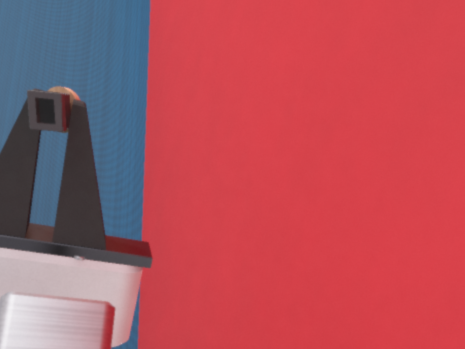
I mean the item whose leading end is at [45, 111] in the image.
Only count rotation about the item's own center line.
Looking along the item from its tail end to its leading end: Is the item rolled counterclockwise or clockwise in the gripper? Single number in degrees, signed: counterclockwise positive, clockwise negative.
-10
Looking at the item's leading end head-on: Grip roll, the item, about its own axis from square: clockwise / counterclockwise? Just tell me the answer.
Counterclockwise
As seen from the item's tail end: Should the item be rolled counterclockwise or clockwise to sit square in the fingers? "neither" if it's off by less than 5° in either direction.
Counterclockwise
